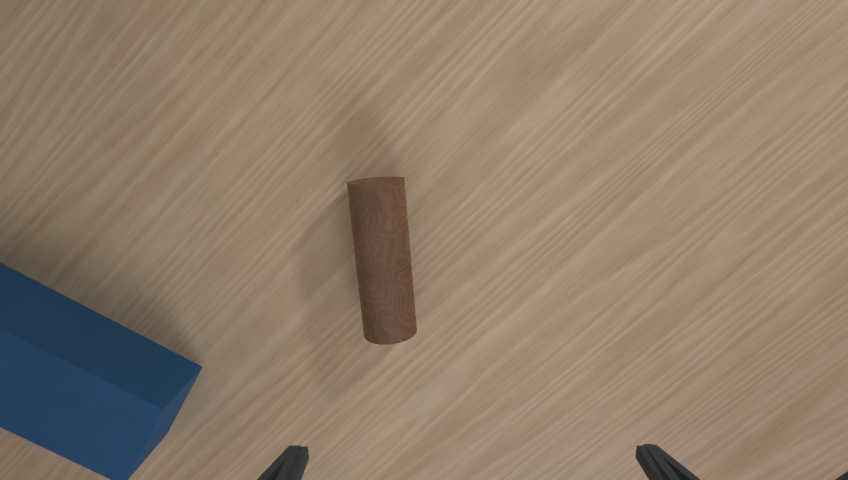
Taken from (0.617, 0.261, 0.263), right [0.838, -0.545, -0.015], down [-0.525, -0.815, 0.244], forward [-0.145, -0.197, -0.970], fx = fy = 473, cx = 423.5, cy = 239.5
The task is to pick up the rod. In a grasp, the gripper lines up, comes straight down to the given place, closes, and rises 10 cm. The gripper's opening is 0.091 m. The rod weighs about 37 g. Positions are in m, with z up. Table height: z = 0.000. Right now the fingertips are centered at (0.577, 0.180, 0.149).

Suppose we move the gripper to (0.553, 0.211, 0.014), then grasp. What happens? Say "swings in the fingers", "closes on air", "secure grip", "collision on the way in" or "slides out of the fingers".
secure grip
